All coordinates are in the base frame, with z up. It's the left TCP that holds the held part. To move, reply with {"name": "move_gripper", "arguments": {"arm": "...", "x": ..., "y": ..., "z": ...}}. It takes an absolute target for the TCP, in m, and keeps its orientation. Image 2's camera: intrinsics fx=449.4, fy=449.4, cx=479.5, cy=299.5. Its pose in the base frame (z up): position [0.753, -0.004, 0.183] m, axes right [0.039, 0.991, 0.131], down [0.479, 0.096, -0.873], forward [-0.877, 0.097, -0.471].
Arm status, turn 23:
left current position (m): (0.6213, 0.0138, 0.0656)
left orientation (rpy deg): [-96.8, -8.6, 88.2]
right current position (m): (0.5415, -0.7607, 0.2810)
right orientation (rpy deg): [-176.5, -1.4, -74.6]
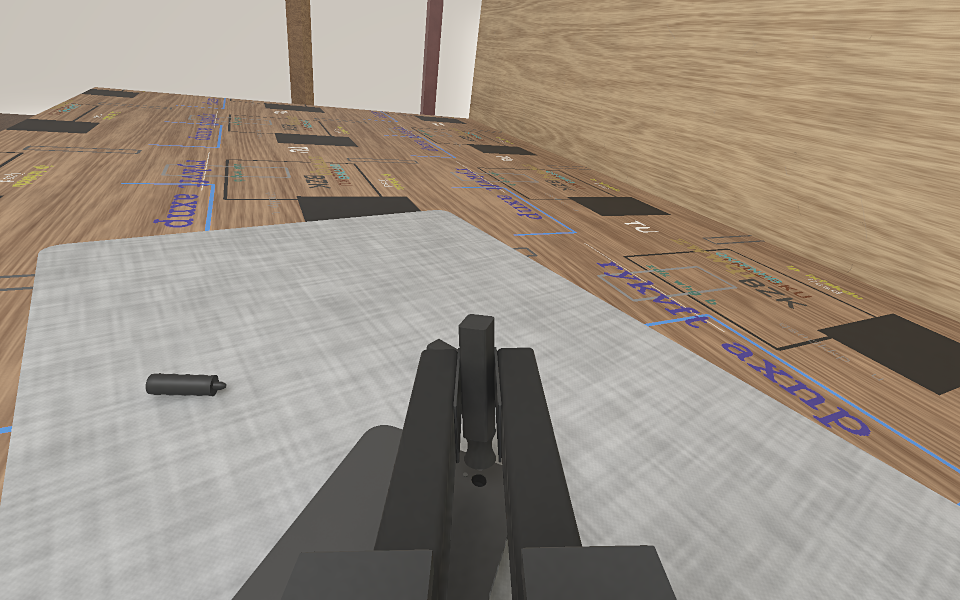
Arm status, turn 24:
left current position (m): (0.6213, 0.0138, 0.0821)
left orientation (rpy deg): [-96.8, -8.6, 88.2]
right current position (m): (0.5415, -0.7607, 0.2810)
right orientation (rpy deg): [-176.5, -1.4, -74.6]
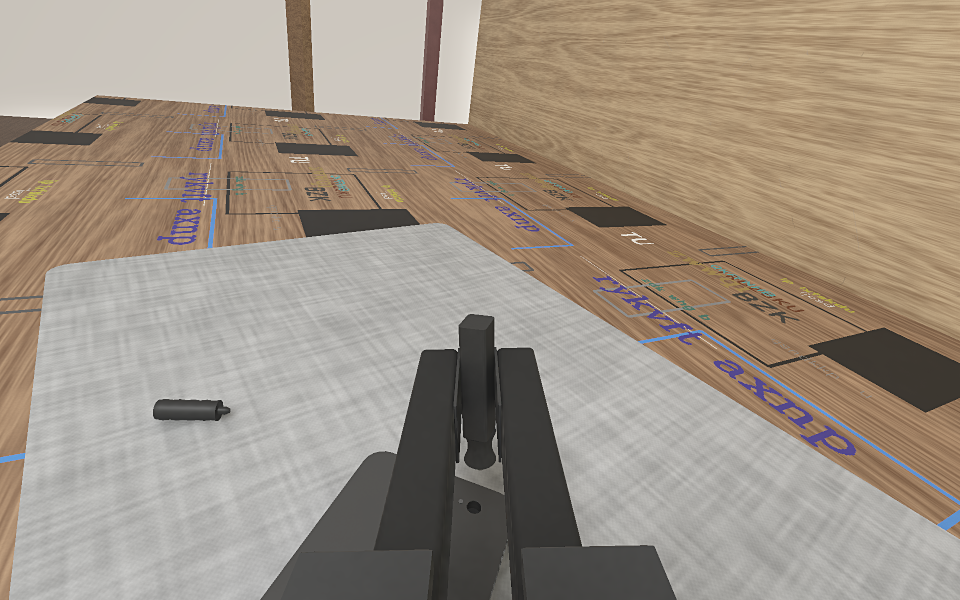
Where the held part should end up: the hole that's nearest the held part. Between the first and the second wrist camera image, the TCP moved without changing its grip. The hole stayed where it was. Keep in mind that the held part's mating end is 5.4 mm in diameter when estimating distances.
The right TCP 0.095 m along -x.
{"name": "move_gripper", "arguments": {"arm": "right", "x": 0.4465, "y": -0.7607, "z": 0.2810}}
